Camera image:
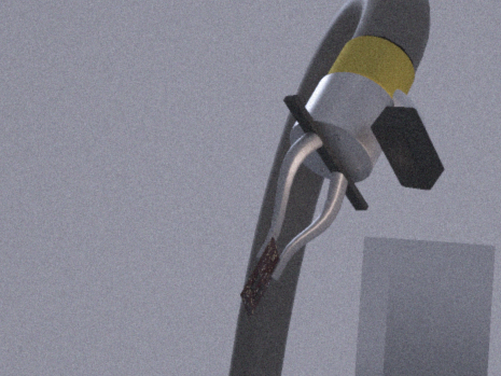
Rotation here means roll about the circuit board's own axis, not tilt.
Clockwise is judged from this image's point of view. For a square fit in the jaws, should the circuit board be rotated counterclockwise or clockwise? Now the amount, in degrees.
counterclockwise, 24°
